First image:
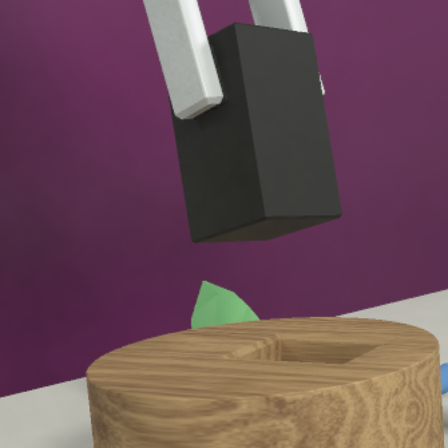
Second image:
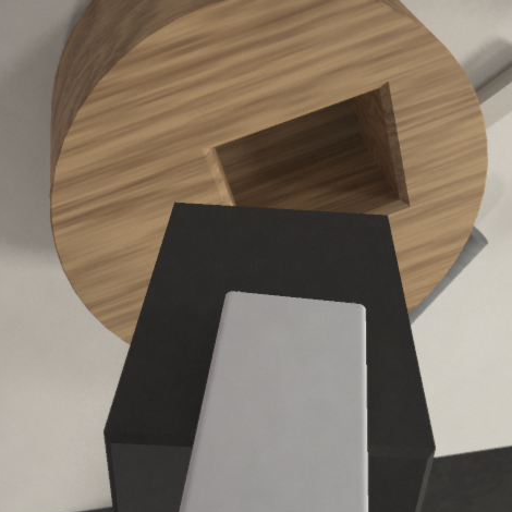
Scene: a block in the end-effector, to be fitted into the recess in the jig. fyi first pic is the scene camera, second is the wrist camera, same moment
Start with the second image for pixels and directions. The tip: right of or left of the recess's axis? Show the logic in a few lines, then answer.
Tip at (277, 276), recess at (313, 179)
Gap along the axis ≈ 39.3 mm
Pushed straight in, it lands at (243, 181)
Its miss has a component of 64.7 px left
Scale that way ≈ 3.98 px/mm
Offset = 64.7 / 3.98 = 16.3 mm
Answer: left

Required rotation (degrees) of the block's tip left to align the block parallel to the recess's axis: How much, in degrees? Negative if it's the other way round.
+11

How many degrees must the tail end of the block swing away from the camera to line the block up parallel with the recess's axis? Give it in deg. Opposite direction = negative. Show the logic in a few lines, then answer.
Tip at (277, 276)
10 mm back along its center line: (276, 303)
If it were straight, that would be at (288, 307)
The difference has a component of 6.8 px towards the camera
At about 3.73 px/mm, that's 6.8 / 3.73 = 1.8 mm
Its tail end leans asin(1.8 / 10) = 10° that way, so its tip points away from the camera
Answer: +10

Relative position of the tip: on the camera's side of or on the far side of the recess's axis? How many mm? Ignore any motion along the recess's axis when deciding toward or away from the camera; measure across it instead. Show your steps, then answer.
The second image: tip at (277, 276), recess at (313, 179)
The first image: tip at (267, 230), recess at (308, 347)
Let g be the gap along the axis, d the offset away from the second image's camera, and s the offset to the right in the second image
s ≈ -16.3 mm
In the second image it looks 14.6 mm out along the axis: 0.56 g + 0.83 d + 0.06 s = 14.6
In the first image it looks 41.4 mm out along the axis: 0.98 g - 0.19 d - 0.1 s = 41.4
Solving: g = 39.1 mm, d = -7.6 mm
Answer: camera's side, 7.6 mm

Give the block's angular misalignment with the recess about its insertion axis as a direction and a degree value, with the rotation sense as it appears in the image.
clockwise 19 deg

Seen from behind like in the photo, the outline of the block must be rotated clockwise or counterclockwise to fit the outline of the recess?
counterclockwise
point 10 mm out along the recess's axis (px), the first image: (306, 319)
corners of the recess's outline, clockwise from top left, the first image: (226, 356), (280, 334), (387, 339), (340, 362)
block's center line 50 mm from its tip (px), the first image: (244, 89)
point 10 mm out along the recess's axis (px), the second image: (323, 200)
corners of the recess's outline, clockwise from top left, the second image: (212, 152), (381, 91), (402, 203), (252, 257)
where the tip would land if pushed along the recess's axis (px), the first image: (275, 341)

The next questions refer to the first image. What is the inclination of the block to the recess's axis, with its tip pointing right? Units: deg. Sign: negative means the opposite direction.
+5

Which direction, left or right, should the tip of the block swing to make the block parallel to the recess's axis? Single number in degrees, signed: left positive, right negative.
+5

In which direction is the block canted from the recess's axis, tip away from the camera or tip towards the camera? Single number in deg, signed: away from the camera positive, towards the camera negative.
-14

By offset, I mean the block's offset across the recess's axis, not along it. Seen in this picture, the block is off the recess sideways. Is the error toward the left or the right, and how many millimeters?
Toward the left, 10.9 mm

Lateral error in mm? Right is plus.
-10.9 mm
